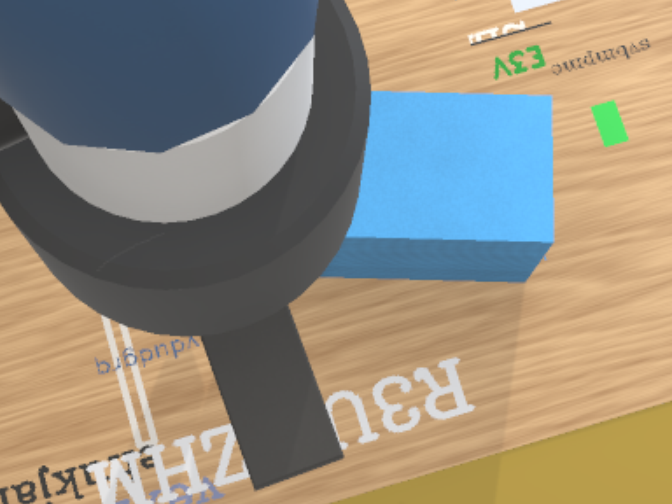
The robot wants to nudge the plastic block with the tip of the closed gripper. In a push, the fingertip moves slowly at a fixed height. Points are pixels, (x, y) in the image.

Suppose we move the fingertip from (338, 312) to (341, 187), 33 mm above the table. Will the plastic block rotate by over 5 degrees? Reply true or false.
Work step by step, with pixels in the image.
In the image, it goes mostly up.
The center of mass is at (411, 190). Projected to the push's height, it's at (414, 179).
The push's line passes left of the center of mass.
Pushing up, left of the center of mass, turns it clockwise.
Answer: true
